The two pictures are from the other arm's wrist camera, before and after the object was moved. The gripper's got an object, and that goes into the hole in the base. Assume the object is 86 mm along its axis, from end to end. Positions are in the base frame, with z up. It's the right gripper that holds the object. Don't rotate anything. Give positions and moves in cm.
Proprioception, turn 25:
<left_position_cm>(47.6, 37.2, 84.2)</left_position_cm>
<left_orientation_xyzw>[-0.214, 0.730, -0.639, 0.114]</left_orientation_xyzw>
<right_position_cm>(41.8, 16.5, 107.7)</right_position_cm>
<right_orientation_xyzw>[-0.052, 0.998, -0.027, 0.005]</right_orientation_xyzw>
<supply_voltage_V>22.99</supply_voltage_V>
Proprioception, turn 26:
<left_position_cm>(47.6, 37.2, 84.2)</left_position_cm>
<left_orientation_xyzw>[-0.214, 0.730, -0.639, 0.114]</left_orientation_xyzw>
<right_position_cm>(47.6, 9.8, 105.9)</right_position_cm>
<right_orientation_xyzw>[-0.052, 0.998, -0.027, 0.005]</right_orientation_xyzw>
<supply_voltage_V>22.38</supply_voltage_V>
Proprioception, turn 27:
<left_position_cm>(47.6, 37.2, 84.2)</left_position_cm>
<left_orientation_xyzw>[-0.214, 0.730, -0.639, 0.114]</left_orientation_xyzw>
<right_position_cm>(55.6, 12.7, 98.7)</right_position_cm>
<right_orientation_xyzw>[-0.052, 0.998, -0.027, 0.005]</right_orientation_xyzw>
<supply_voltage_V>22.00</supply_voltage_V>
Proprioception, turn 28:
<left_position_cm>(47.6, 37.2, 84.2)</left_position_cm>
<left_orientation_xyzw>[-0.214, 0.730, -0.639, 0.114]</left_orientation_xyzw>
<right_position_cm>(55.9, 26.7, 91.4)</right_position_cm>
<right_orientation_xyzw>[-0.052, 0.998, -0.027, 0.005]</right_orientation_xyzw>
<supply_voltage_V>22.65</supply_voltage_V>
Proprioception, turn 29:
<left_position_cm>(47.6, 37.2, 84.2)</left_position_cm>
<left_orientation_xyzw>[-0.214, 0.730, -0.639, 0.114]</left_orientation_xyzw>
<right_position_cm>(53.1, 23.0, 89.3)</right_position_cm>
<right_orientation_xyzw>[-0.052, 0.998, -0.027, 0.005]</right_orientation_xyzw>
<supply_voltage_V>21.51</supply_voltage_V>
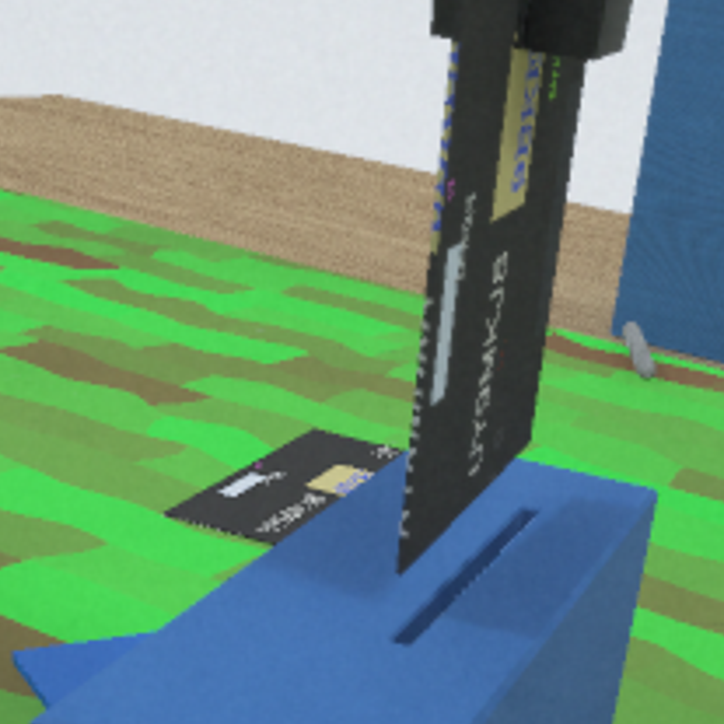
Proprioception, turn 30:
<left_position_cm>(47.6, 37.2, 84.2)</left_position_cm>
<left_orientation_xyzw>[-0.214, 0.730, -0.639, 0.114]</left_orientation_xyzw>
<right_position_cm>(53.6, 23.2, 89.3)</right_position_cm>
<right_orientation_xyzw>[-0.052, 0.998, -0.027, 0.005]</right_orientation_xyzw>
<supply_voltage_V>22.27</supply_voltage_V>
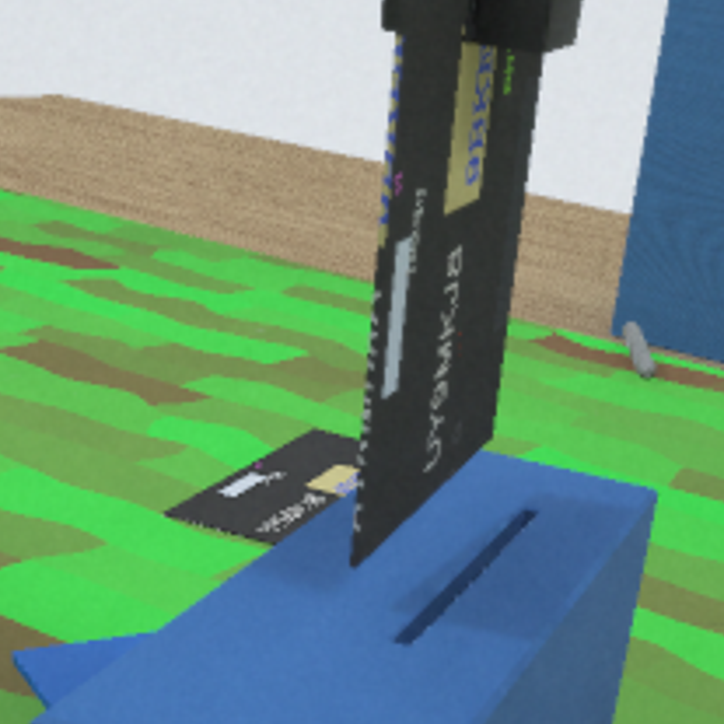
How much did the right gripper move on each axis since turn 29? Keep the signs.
(0.5, 0.2, 0.0)
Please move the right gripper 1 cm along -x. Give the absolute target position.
(52.6, 23.2, 89.3)
